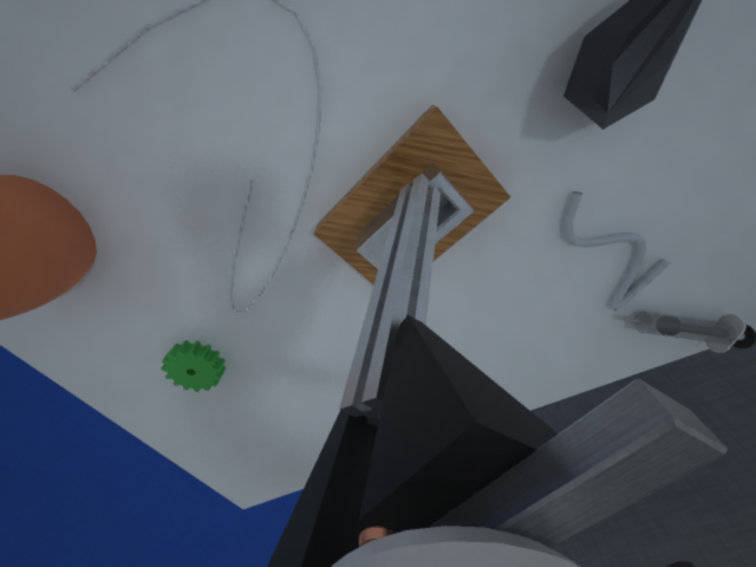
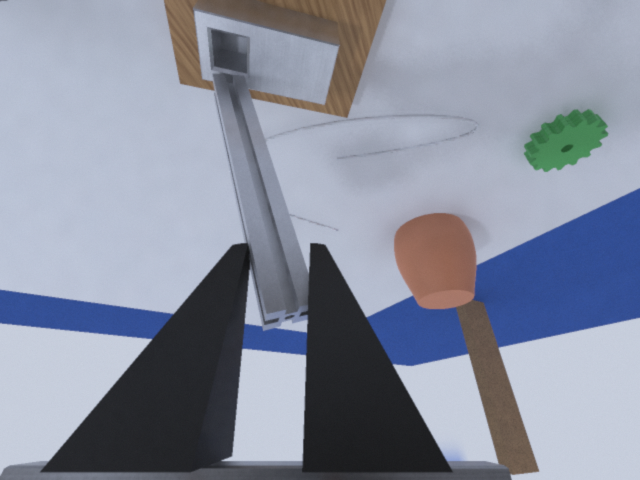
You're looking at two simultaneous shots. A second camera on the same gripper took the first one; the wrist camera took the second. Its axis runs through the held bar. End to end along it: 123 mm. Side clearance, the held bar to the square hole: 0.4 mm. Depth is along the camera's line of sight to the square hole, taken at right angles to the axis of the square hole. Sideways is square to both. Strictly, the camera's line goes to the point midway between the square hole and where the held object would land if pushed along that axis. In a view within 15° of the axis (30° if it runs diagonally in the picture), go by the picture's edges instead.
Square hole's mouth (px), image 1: (437,210)
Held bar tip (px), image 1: (420,191)
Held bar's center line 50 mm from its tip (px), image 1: (408,250)
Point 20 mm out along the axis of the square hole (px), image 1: (444,223)
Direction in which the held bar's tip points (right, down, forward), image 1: [0.19, -0.68, 0.71]
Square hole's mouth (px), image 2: (229,54)
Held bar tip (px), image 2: (229,89)
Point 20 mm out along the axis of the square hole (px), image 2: (221,76)
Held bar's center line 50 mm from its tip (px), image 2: (246,154)
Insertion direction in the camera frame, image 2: [0.00, -0.84, 0.55]
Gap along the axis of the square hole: 3 mm
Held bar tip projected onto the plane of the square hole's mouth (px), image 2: (230,86)
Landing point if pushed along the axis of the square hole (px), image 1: (419,190)

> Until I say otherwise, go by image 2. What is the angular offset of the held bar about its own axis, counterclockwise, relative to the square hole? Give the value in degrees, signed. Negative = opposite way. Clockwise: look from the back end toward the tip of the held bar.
-1

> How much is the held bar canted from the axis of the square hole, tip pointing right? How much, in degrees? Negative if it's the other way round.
-16

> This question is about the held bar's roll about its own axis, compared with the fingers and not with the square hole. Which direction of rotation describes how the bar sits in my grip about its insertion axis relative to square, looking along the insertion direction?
Clockwise

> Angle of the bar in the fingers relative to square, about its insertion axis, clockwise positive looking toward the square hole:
+13°

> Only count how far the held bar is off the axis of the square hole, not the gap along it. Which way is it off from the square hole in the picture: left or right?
Right

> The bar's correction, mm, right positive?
-5 mm

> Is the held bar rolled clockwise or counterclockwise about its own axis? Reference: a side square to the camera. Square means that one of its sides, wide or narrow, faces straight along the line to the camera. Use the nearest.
Clockwise

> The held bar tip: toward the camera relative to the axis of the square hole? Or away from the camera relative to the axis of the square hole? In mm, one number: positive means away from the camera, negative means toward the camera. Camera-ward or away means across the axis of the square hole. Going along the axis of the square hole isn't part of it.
+15

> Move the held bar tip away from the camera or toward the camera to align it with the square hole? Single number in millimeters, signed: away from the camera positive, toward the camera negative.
-15
